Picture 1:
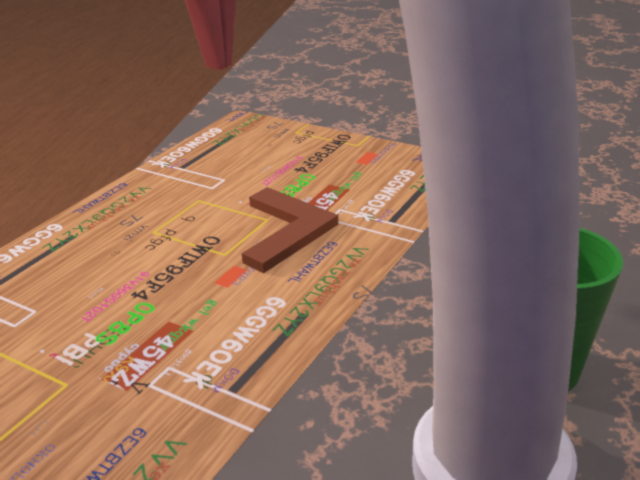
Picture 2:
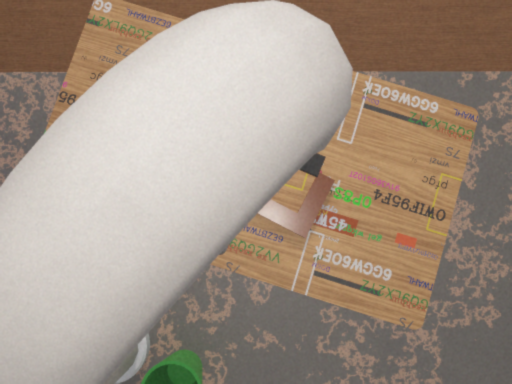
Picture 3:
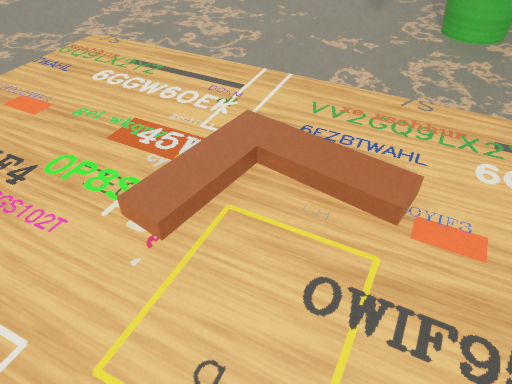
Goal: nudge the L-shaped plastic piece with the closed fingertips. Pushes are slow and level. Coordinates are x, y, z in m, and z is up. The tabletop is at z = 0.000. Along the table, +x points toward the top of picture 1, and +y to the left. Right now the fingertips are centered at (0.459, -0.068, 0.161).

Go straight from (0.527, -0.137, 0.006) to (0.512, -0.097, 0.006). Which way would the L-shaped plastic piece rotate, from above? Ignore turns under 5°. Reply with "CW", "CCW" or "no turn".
CCW
